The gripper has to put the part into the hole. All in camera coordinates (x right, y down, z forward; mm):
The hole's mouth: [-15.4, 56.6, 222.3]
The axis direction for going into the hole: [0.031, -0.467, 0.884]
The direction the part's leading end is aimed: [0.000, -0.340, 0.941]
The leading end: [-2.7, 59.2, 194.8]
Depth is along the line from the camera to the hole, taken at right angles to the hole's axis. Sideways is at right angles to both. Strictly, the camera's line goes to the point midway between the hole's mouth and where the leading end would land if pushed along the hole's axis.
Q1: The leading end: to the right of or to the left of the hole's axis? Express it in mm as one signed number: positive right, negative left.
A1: 12.4

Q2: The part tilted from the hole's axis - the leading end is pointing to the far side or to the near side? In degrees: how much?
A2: far side, 8°

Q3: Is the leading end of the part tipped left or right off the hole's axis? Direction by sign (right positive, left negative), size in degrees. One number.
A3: -1

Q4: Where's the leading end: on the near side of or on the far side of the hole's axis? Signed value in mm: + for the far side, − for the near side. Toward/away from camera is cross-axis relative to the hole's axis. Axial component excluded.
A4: -11.8
